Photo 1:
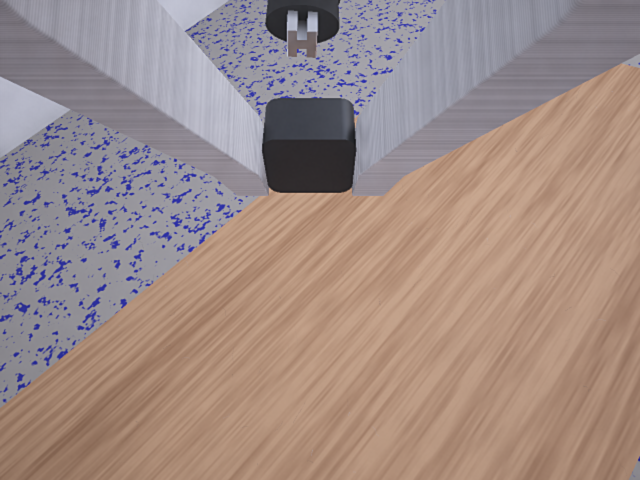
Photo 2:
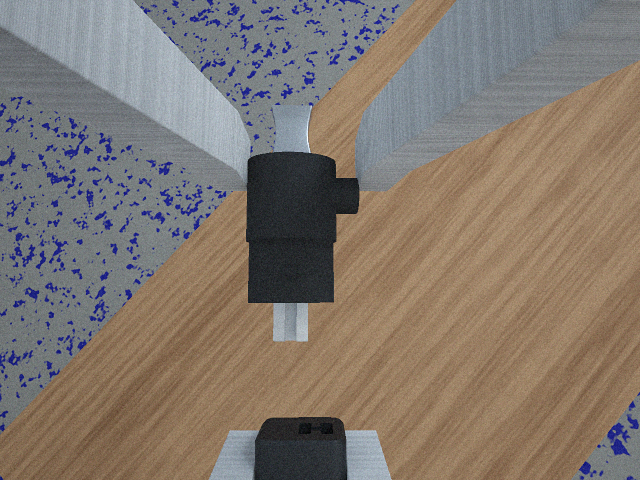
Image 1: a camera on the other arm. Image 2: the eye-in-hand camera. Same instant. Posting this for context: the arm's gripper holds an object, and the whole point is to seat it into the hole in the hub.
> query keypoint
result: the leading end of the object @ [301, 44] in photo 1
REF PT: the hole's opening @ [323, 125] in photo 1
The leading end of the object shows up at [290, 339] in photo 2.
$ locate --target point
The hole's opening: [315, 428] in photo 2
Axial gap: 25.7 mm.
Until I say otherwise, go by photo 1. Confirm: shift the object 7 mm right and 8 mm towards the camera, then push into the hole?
Not yet. That move goes the wrong way. Twist the object 3° clockwise, as seen from its back end. Shift the object 7 mm right and 8 mm away from the camera. Then slide it straight in.
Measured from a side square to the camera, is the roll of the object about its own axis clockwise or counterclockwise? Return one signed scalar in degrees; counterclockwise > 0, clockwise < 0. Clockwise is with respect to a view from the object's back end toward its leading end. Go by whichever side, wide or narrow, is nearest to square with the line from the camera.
-1
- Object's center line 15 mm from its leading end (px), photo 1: [302, 16]
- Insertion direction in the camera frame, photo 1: [0.00, 0.86, -0.51]
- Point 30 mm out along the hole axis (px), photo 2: [315, 321]
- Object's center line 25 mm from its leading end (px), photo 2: [291, 249]
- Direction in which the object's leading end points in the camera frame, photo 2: [0.00, 0.99, -0.14]
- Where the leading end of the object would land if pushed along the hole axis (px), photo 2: [290, 438]
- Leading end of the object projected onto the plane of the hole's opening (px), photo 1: [299, 102]
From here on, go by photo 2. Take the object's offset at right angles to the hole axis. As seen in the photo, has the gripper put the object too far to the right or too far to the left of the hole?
It has put it too far to the left.
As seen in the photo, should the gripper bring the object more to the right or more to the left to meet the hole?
It should bring it more to the right.
